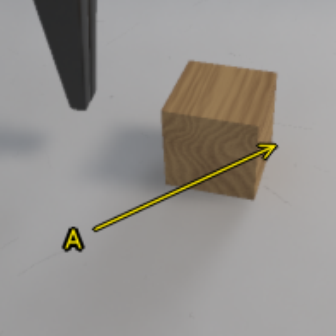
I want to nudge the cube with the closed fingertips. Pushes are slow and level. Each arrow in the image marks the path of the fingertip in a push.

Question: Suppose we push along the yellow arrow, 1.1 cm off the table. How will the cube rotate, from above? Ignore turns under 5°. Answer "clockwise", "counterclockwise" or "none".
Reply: counterclockwise

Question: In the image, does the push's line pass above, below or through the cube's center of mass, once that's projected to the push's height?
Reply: Below it

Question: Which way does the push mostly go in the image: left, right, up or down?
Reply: right
